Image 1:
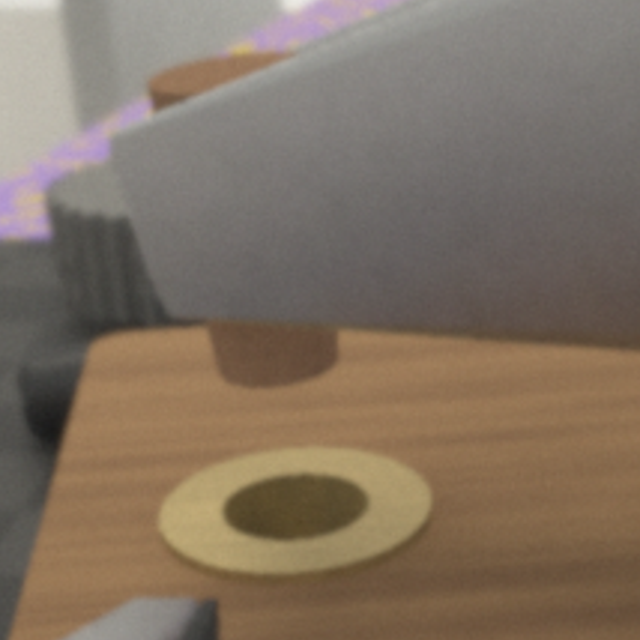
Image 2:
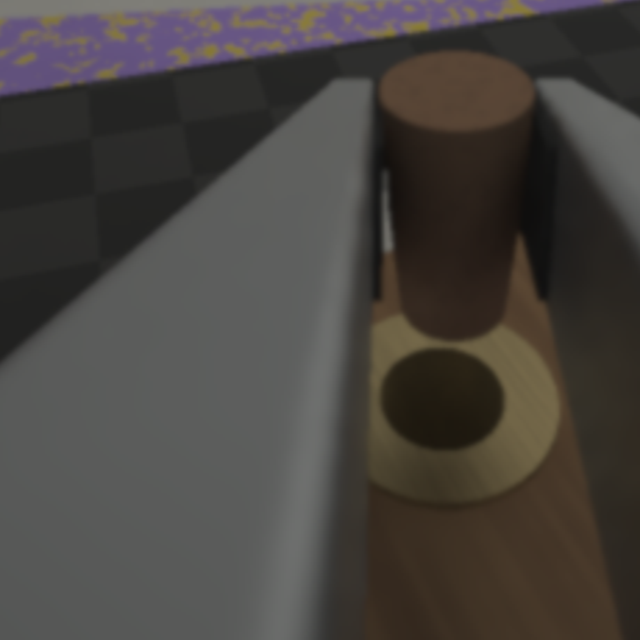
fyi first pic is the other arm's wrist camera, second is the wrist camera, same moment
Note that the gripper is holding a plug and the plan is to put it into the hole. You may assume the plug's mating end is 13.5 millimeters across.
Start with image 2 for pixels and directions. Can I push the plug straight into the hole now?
No. Tilt the plug's back end 3° closer to the camera, pivoting on its tip. Move the plug 1 mm left and 1 mm closer to the camera. Then slide it straight in.
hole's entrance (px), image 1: (295, 505)
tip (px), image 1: (279, 364)
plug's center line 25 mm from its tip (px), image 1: (234, 93)
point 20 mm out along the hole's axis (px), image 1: (276, 310)
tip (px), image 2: (453, 303)
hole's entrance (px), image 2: (442, 396)
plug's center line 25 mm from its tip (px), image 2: (456, 104)
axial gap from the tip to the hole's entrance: 14 mm
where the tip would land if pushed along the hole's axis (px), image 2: (448, 391)
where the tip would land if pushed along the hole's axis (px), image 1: (292, 501)
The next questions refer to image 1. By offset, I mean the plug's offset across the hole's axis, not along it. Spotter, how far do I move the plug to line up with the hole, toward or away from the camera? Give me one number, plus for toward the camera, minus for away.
+1 mm
